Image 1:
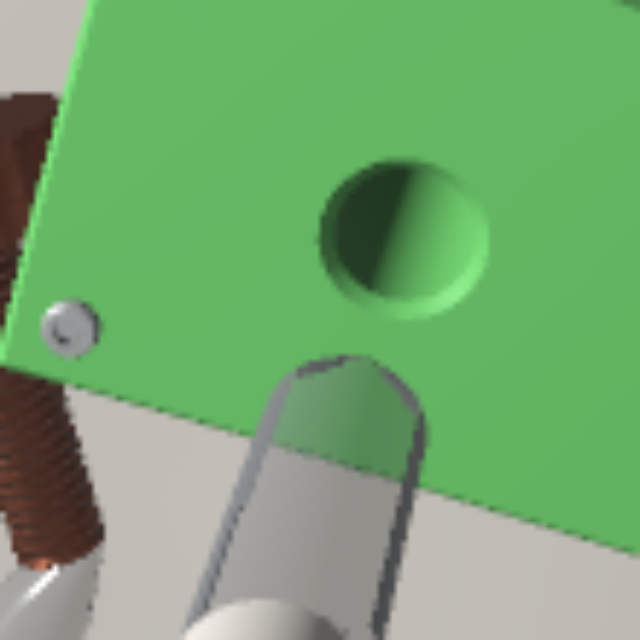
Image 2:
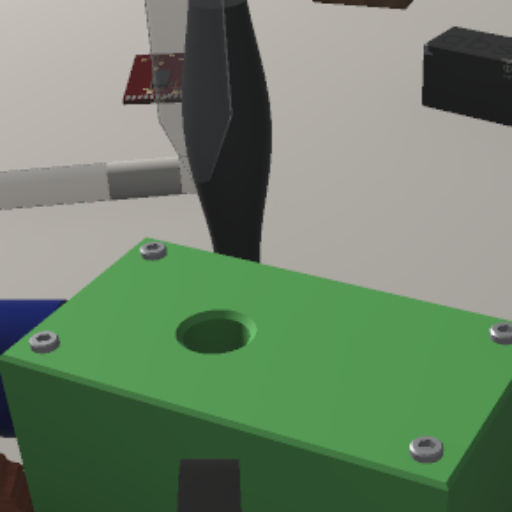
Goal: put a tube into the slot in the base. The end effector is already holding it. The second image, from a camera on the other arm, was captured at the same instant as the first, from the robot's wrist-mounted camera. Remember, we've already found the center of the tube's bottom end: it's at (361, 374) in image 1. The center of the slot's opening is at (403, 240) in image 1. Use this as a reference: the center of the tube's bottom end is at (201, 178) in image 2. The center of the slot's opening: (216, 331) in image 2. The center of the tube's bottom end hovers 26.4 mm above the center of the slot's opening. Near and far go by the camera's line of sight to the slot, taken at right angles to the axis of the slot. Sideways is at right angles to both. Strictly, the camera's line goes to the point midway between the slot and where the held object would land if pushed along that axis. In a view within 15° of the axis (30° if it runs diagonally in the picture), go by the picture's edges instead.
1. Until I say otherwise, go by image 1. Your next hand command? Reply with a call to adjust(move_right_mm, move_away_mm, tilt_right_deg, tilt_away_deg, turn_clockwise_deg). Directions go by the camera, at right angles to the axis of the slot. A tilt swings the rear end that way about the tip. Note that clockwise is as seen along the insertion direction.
adjust(0.0, 0.0, 0, 0, 0)
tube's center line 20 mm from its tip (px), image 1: (321, 508)
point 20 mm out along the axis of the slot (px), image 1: (373, 337)
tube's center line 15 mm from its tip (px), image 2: (191, 77)
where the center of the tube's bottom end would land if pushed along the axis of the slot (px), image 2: (216, 331)
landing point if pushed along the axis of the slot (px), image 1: (403, 240)
